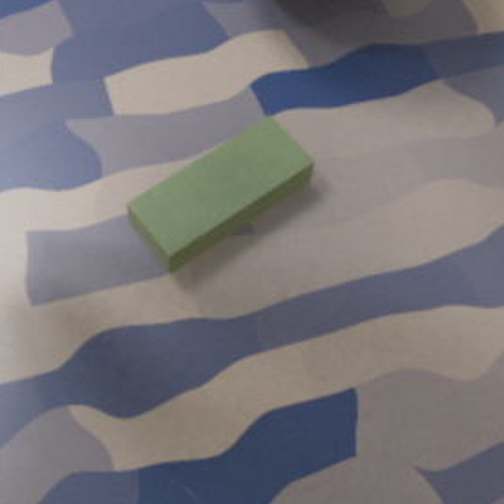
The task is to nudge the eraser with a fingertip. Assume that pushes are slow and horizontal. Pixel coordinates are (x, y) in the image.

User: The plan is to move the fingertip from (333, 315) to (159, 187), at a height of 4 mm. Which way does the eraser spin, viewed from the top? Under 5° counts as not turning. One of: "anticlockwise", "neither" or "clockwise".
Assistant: clockwise
